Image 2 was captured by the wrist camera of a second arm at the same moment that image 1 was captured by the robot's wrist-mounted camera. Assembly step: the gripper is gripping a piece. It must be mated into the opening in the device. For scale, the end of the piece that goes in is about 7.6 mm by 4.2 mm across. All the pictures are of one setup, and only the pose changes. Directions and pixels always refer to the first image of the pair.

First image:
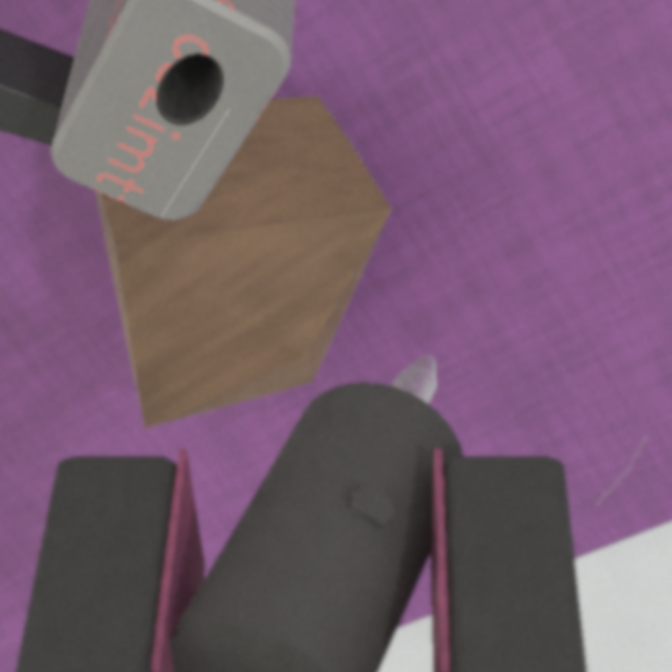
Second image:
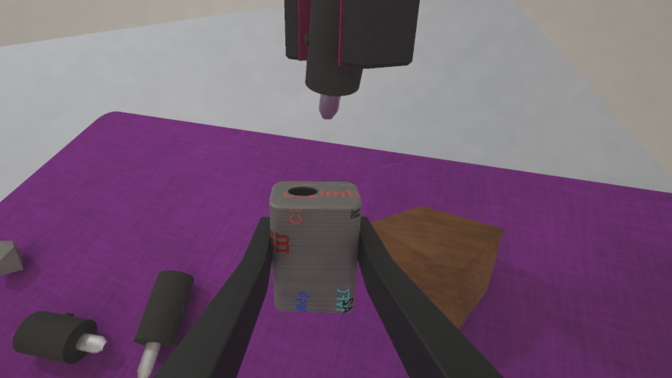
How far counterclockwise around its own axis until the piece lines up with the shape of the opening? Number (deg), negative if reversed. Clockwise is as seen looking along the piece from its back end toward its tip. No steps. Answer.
-4
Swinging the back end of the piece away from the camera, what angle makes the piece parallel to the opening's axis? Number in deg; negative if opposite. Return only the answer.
+5
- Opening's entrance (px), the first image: (189, 90)
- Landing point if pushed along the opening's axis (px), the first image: (421, 274)

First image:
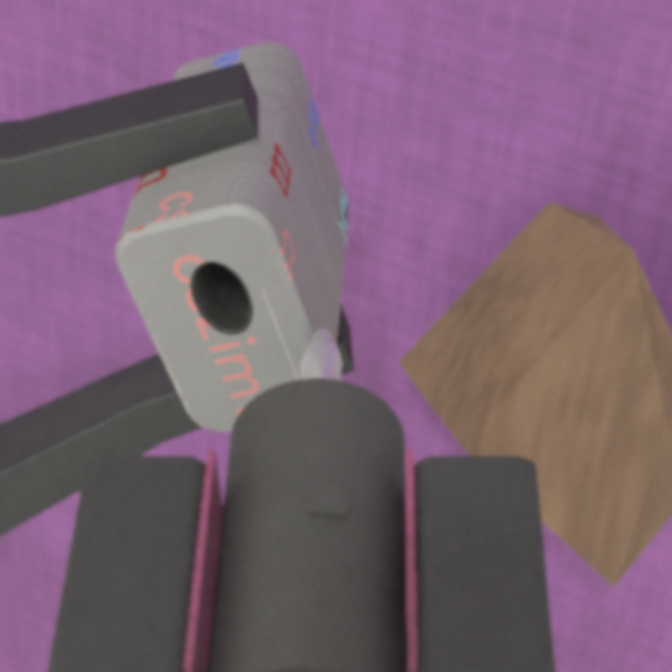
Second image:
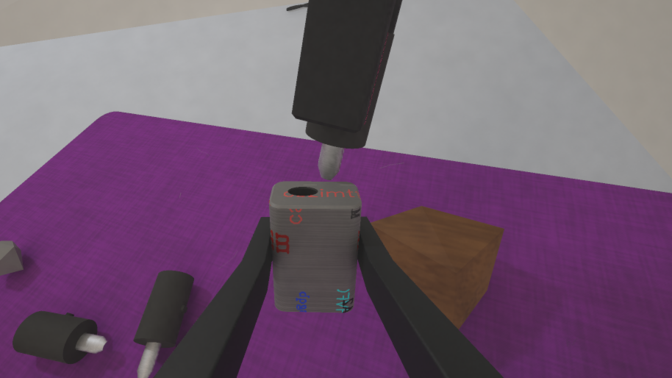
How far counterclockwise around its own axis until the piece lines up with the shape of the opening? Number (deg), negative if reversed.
+25
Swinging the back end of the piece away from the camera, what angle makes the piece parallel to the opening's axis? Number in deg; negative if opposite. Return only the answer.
-9
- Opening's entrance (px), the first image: (221, 298)
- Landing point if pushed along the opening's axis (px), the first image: (322, 338)
